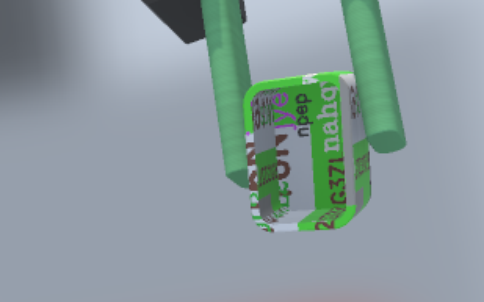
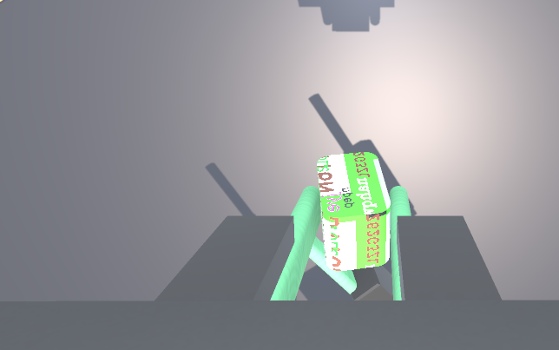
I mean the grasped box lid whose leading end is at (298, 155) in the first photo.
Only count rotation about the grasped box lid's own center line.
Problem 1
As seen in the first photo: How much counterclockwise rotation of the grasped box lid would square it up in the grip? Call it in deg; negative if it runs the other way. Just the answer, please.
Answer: 10
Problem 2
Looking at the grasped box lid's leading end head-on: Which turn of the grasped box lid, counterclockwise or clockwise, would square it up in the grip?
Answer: counterclockwise
